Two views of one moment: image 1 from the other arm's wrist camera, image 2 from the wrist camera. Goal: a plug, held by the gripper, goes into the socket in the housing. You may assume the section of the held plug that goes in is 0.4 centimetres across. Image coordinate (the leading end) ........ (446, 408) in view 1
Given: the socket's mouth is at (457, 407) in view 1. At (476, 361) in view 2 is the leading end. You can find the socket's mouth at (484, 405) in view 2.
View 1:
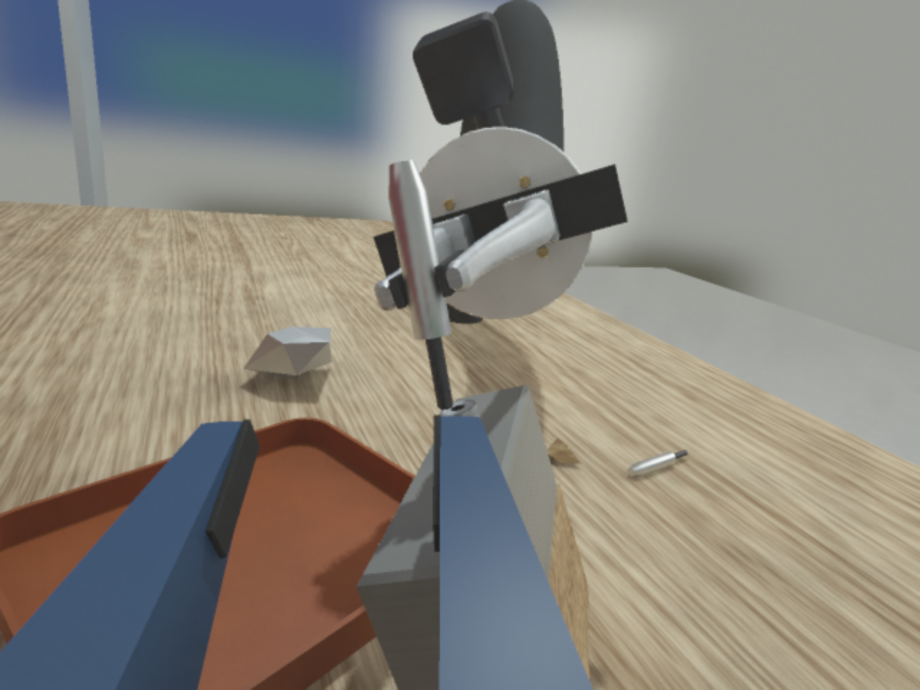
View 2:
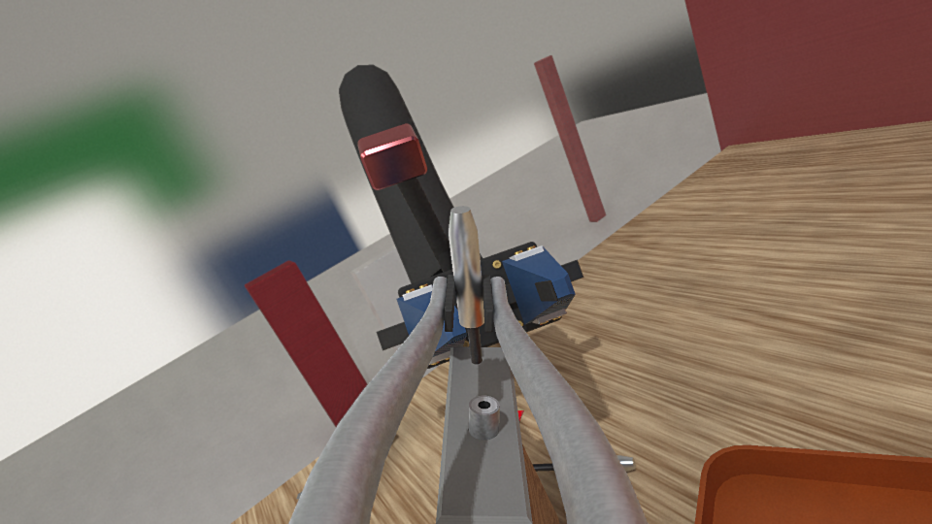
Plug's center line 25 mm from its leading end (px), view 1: (427, 307)
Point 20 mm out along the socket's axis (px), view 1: (436, 339)
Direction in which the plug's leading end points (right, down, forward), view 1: [0.17, 0.97, 0.15]
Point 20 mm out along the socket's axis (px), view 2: (485, 352)
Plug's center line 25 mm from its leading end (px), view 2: (470, 302)
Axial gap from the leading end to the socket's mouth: 6.5 mm
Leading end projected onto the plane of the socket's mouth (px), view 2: (476, 377)
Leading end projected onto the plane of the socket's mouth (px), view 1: (453, 432)

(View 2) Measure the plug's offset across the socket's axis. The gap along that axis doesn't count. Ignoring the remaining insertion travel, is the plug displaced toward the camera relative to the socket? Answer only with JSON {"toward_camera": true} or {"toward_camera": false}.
{"toward_camera": false}

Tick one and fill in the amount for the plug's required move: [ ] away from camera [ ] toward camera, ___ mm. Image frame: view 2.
Toward camera, 15.5 mm

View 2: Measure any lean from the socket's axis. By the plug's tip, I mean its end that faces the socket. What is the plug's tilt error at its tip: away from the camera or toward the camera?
The tip is off by 7° away from the camera.

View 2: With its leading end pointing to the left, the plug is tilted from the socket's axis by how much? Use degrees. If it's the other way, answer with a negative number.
-5

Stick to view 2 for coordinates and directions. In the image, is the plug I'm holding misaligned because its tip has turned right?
Yes

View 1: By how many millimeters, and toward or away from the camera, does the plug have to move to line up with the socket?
15.5 mm away from the camera.

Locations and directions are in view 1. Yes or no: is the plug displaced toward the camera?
Yes
